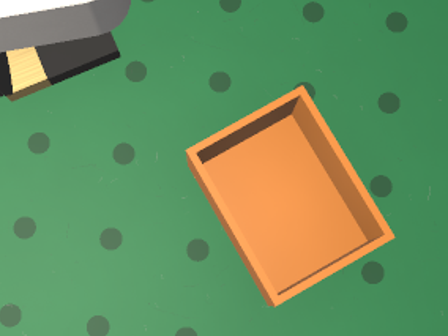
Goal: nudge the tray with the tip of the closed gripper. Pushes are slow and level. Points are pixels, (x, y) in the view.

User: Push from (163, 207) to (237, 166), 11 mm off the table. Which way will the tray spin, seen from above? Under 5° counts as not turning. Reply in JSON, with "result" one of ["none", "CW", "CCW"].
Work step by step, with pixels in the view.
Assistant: In the view, it goes mostly right.
The center of mass is at (284, 200).
The push's line passes above the center of mass.
Pushing right, above the center of mass, turns it clockwise.
Answer: {"result": "CW"}
